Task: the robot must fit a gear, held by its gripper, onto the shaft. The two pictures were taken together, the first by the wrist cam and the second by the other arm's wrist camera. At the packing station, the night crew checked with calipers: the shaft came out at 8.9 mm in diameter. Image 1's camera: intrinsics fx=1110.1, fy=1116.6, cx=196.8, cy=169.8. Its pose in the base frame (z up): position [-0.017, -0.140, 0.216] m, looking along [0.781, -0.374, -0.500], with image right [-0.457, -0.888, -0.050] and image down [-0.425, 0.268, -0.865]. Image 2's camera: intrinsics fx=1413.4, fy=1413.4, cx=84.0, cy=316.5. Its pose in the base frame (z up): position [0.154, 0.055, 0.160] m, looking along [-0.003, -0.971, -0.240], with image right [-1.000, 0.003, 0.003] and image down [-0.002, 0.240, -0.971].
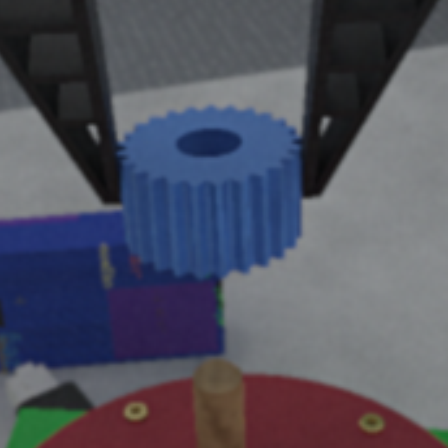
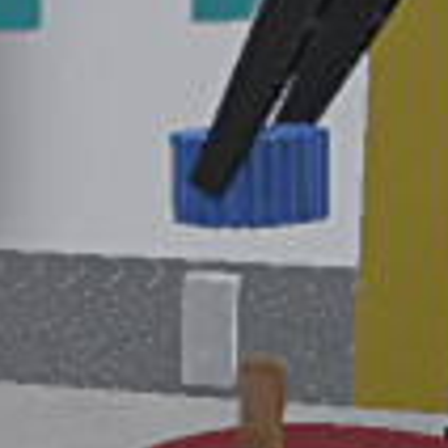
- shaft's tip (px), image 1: (217, 370)
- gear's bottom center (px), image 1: (213, 230)
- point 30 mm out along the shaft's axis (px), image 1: (209, 226)
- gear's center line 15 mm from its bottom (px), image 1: (209, 148)
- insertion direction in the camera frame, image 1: [0.05, 0.86, 0.50]
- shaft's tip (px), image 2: (262, 357)
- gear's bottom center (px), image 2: (250, 217)
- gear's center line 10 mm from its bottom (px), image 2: (249, 164)
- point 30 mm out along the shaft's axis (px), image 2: (268, 202)
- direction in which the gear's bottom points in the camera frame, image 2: [0.05, 0.97, 0.22]
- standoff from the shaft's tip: 27 mm
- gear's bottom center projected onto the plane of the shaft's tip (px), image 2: (246, 354)
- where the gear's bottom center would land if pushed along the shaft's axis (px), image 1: (220, 357)

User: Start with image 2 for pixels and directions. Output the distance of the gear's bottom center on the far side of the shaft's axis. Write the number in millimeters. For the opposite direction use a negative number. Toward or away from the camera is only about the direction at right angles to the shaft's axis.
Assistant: 2

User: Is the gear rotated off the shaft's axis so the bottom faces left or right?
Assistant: right

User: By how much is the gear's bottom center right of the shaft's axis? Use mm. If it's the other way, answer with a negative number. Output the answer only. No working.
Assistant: -3

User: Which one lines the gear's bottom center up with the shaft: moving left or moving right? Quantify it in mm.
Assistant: right, 3 mm
